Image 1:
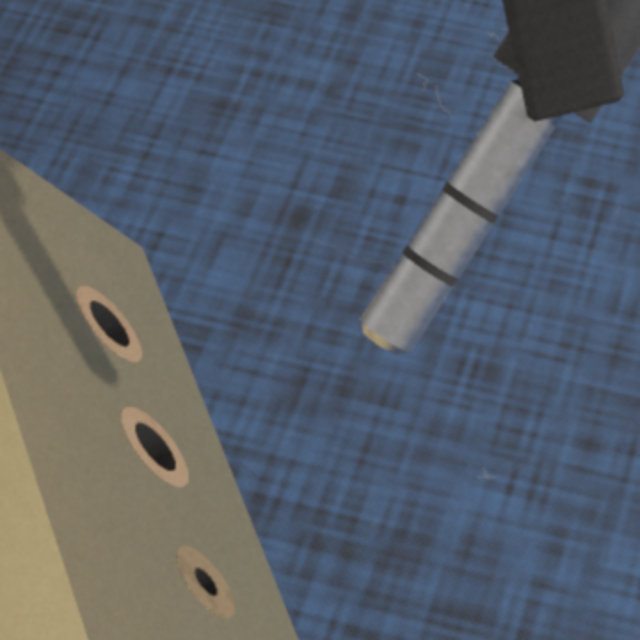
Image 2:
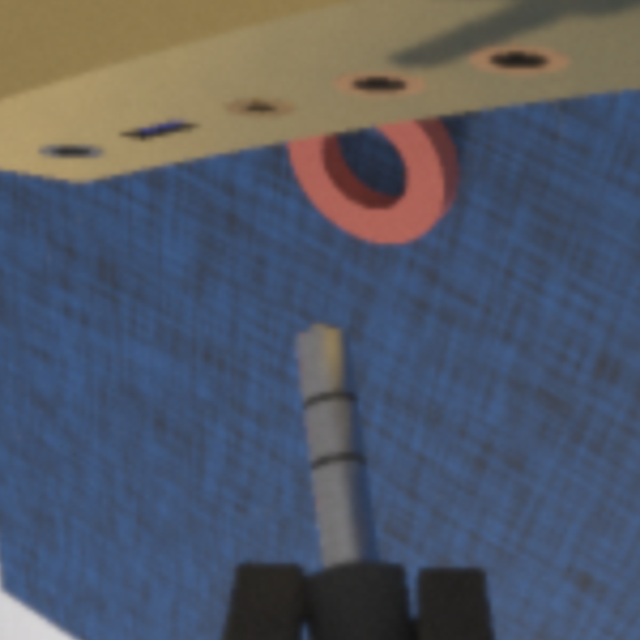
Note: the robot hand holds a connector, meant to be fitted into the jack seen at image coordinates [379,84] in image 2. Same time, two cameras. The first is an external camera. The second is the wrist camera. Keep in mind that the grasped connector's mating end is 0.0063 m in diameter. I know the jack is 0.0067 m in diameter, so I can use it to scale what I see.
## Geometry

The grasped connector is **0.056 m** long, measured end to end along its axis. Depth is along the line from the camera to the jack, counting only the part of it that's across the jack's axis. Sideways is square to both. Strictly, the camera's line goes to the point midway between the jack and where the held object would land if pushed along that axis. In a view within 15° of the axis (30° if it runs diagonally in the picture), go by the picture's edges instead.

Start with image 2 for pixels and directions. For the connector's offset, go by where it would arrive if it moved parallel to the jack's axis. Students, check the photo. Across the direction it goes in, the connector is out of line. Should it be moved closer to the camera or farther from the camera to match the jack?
Closer
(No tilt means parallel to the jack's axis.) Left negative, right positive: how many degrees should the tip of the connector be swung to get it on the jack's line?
9°
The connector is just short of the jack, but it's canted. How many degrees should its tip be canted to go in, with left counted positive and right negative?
-9°
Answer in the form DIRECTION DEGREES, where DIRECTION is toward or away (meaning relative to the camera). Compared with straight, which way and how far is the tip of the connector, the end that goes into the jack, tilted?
away 19
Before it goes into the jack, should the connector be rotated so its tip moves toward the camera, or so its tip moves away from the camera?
It should be rotated so its tip moves toward the camera.
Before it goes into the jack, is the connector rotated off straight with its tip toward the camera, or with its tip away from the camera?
It's rotated with its tip away from the camera.
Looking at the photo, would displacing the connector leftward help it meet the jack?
No
